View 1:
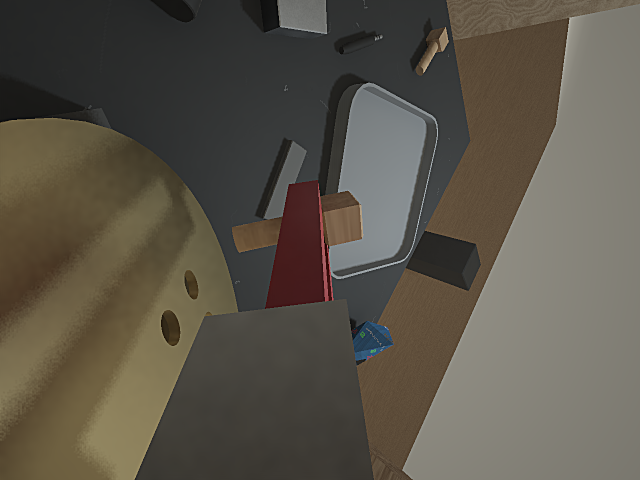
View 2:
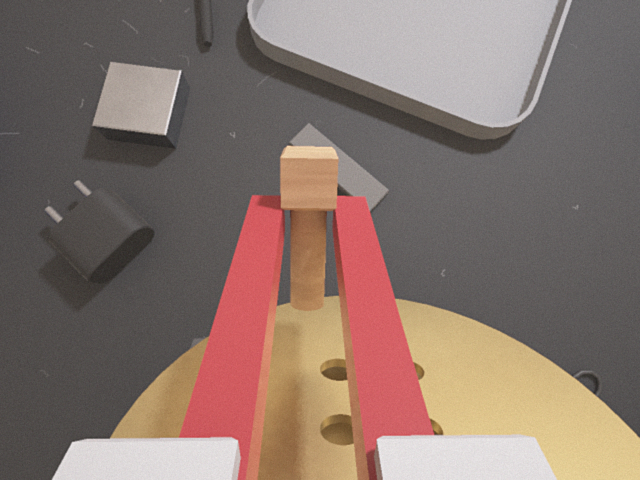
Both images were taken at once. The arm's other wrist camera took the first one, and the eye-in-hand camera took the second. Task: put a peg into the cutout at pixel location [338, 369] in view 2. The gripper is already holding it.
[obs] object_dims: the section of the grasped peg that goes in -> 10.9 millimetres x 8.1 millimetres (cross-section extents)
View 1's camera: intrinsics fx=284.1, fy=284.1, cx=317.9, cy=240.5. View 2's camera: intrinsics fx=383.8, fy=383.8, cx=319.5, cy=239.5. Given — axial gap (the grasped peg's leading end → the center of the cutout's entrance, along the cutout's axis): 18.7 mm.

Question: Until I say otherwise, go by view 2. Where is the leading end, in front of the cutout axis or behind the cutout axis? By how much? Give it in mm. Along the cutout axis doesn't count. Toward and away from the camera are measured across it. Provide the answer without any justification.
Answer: 9 mm behind
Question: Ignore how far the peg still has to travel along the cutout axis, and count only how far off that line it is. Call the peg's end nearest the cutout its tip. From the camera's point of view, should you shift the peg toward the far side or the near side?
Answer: The near side
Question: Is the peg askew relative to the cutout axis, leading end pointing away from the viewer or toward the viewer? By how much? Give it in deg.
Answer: 6 deg toward
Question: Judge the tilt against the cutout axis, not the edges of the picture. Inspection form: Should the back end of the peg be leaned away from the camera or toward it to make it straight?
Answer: The back end should be leaned 6° toward the camera.
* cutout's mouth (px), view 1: (191, 284)
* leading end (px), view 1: (236, 239)
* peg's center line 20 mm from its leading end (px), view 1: (286, 229)
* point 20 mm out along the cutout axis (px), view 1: (243, 275)
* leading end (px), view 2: (307, 304)
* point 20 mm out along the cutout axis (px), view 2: (341, 320)
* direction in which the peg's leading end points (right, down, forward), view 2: [-0.02, 0.93, 0.37]
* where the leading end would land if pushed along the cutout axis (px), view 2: (306, 347)
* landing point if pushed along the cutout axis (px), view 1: (189, 247)
